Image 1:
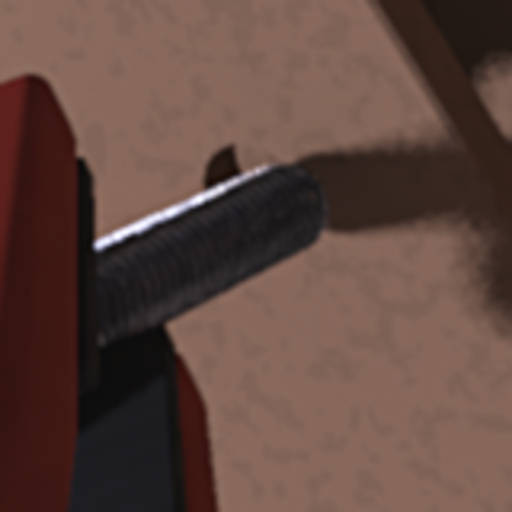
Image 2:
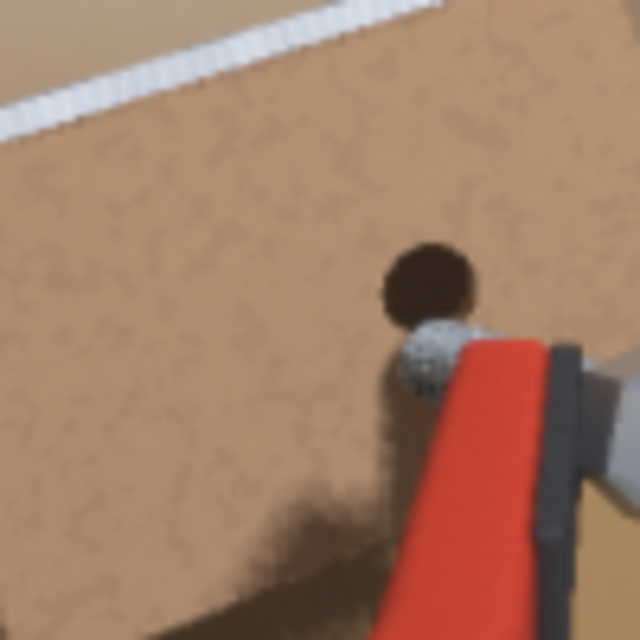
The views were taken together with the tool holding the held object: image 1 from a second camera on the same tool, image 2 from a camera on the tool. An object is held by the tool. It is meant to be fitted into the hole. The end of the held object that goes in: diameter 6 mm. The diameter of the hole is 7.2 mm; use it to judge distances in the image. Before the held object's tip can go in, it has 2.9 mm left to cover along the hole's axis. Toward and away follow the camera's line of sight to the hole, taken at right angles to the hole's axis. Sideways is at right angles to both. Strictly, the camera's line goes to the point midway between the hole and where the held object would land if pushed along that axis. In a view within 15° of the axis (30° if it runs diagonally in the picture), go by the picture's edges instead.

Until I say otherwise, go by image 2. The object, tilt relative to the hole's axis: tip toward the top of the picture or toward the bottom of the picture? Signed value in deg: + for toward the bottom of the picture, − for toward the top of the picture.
0
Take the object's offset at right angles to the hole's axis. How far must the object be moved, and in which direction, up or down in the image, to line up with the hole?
4.6 mm up
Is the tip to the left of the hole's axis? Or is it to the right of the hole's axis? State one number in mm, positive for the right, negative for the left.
0.2
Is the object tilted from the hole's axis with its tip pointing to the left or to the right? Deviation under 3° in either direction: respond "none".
left
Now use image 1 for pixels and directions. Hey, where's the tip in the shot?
(291, 205)
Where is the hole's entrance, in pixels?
(250, 192)
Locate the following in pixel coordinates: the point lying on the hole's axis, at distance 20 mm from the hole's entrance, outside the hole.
(111, 344)
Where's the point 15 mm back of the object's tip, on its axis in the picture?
(176, 261)
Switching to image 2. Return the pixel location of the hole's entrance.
(430, 291)
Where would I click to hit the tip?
(436, 359)
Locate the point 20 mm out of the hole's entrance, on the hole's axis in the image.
(469, 323)
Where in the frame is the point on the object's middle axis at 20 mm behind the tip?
(552, 396)
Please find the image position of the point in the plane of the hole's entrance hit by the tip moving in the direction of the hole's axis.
(431, 354)
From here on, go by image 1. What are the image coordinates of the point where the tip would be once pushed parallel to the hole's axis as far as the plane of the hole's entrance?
(309, 185)
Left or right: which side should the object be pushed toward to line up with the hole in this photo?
left
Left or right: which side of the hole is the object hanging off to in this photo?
right
